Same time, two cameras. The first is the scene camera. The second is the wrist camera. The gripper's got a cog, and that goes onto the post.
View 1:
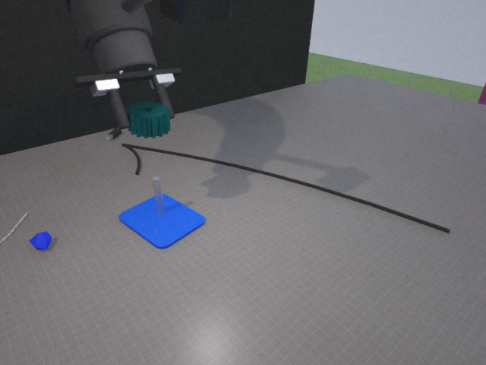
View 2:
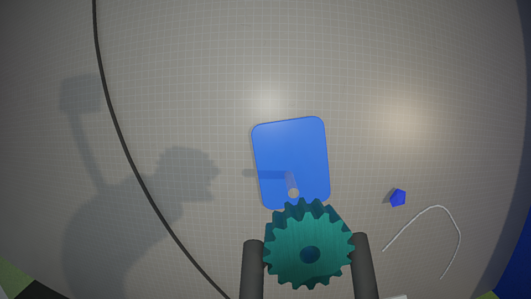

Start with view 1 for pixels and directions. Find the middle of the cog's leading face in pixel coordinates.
(149, 128)

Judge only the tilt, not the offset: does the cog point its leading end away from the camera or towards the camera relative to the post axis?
Away

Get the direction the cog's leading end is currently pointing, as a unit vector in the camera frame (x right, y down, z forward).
[-0.10, 0.81, 0.58]

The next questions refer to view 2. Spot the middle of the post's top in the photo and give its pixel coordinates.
(293, 193)

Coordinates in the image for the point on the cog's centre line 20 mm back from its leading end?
(309, 251)

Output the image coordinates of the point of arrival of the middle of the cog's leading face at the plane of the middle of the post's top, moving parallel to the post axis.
(293, 193)

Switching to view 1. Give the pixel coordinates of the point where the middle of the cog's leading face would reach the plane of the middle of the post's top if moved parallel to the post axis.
(156, 178)

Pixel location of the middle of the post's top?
(156, 178)

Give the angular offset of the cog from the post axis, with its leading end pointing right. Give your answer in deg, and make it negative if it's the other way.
-3

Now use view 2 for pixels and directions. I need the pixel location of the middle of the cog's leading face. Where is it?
(303, 234)

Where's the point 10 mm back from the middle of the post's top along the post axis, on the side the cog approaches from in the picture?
(294, 198)

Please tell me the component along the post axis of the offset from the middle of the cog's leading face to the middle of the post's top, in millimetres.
63.8 mm

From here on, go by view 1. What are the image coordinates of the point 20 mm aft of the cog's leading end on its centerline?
(148, 112)

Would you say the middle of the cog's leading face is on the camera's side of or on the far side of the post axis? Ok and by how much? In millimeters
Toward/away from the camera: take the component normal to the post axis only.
Far side, 0.2 mm
